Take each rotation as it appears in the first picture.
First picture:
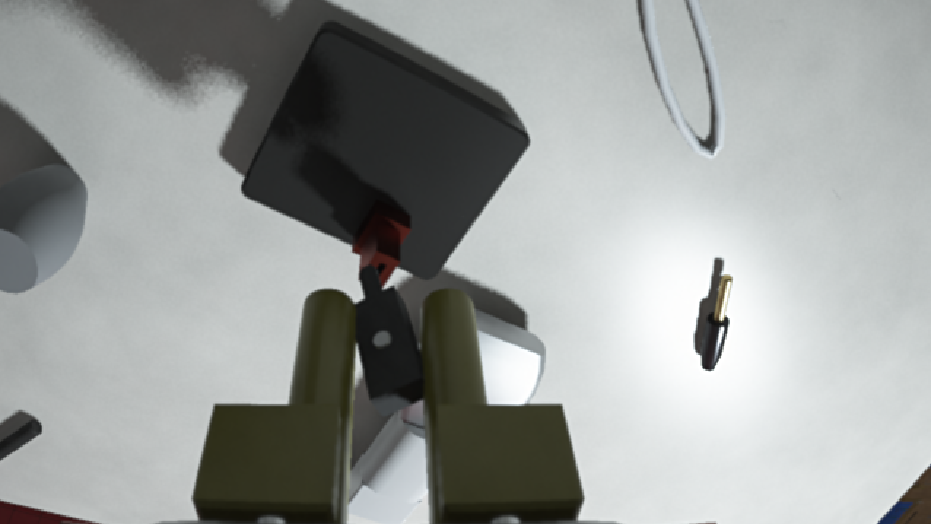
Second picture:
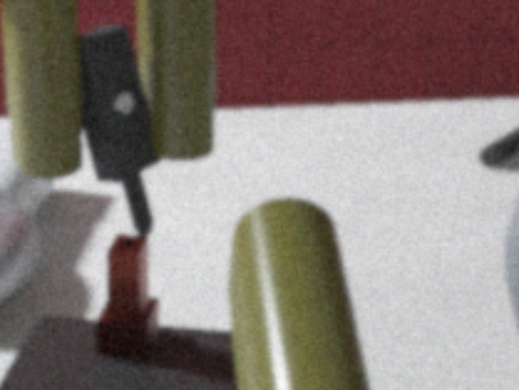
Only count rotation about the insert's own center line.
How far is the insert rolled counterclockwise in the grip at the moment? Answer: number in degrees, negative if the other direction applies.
24.0
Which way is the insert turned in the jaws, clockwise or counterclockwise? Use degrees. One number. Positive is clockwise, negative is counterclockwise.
-24.0
